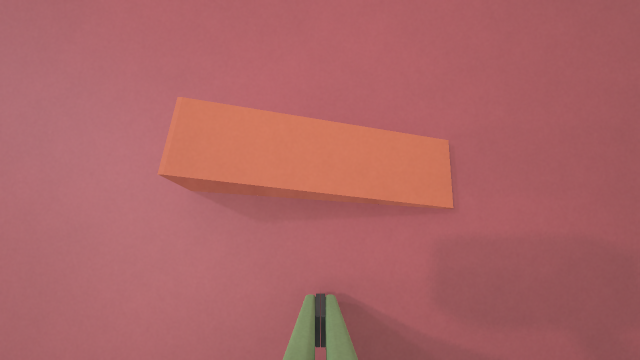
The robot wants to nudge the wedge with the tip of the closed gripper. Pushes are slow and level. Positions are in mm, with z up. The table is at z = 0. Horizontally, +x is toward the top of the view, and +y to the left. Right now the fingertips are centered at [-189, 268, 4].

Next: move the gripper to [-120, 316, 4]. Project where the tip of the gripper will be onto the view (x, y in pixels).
[218, 145]

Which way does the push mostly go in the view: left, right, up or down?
up

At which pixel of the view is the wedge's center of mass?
[286, 157]

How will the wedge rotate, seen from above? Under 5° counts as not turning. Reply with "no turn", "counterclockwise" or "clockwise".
clockwise

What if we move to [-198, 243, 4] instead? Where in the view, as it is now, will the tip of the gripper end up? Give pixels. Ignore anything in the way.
[386, 331]

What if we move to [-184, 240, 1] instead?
[388, 291]
